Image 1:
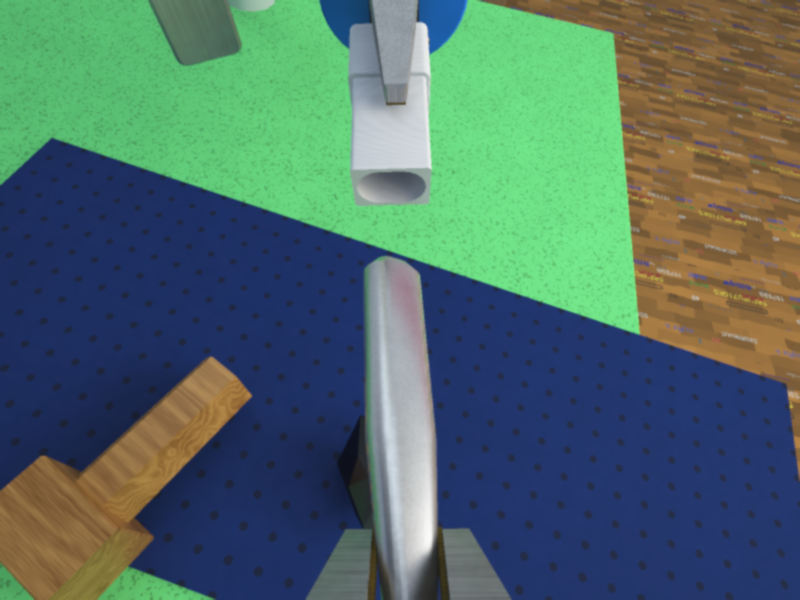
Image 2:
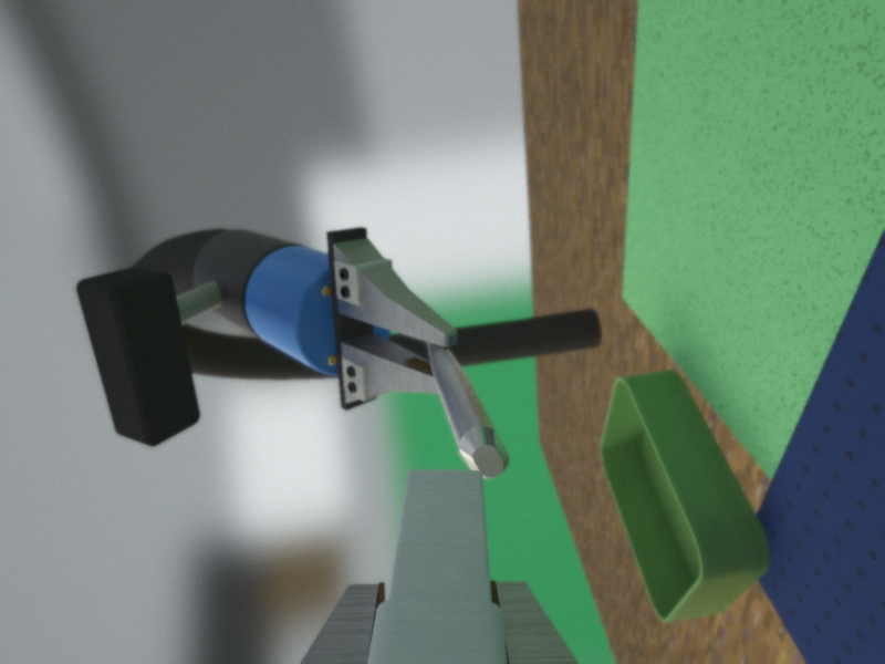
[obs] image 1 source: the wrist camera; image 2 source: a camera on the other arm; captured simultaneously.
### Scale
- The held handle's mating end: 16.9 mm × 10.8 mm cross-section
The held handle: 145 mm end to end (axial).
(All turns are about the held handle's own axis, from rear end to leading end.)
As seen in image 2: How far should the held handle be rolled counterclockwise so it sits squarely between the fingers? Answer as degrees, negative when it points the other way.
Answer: -28
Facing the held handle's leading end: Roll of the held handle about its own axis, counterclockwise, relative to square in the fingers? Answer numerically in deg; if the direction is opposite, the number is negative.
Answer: 28
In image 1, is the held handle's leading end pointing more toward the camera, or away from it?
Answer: Away
